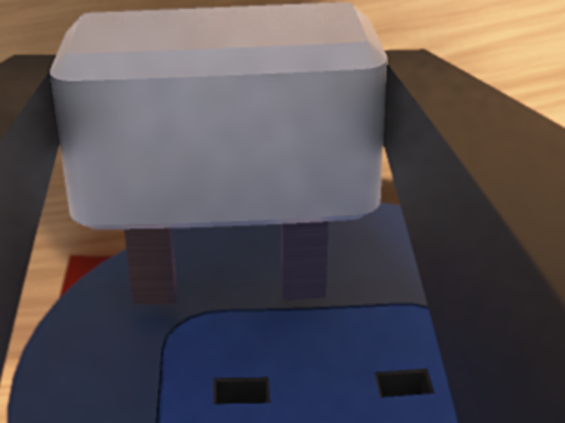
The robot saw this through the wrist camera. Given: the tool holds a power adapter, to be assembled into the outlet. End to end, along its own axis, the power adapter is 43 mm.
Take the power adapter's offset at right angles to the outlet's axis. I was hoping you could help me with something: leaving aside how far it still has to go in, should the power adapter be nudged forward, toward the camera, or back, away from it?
forward
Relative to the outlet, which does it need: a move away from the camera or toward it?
toward
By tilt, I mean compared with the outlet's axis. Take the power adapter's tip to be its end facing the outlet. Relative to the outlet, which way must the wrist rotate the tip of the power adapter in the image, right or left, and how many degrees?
Left, 2 degrees
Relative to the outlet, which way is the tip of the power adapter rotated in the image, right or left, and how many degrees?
Right, 2 degrees
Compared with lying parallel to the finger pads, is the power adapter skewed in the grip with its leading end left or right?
Right
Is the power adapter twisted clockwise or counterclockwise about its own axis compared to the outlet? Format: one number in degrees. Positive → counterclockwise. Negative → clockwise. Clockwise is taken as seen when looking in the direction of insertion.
0
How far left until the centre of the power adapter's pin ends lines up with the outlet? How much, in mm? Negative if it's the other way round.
-14
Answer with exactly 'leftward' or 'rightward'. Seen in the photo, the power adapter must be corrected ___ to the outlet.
rightward
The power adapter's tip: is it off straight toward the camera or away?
Away, by 2°.
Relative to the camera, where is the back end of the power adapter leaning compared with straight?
Toward the camera
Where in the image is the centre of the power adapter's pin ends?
[229, 296]
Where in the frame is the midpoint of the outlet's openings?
[323, 387]
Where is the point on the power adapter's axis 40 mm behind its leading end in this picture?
[218, 50]
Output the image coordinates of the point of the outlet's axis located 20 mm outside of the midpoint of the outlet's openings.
[332, 271]
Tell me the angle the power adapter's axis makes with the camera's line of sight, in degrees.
50 deg
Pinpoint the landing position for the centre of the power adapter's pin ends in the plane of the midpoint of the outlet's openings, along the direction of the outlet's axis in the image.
[229, 308]
